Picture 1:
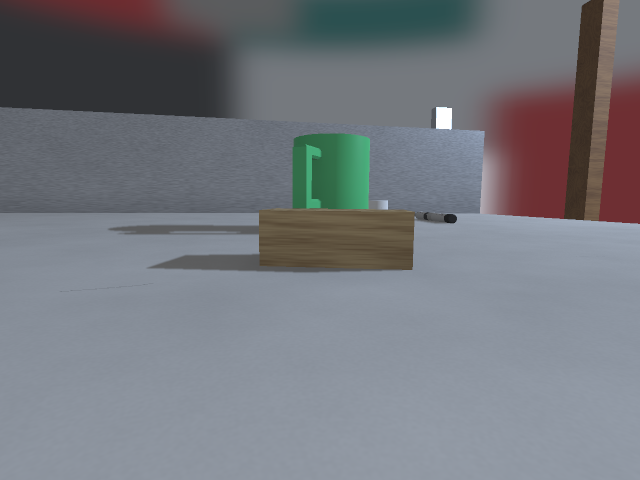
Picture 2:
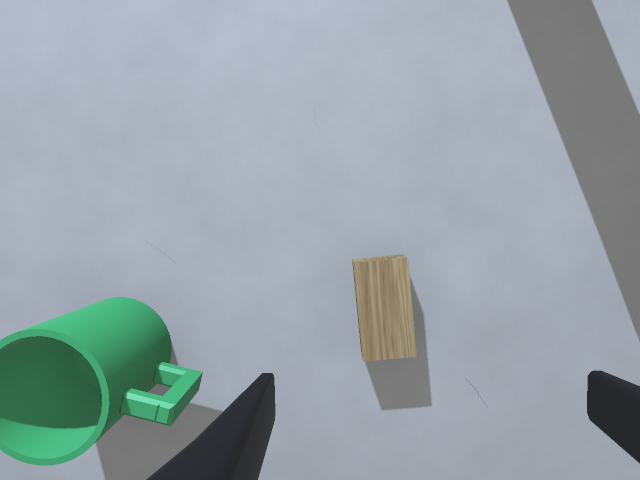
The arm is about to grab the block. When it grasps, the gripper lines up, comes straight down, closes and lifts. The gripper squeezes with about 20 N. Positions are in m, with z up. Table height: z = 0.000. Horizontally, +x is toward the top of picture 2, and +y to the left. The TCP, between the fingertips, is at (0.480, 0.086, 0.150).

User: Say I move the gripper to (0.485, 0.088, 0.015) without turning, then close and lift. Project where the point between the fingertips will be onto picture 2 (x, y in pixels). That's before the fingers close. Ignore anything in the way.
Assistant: (378, 295)

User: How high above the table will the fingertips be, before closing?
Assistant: 0.015 m

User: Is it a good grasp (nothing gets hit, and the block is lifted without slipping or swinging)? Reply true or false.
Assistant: true

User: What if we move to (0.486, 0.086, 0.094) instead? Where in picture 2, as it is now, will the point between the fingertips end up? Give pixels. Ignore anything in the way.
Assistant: (401, 326)

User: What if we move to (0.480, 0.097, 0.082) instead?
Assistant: (373, 333)

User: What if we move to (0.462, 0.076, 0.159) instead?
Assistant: (470, 466)

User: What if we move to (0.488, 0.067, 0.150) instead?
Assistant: (492, 370)
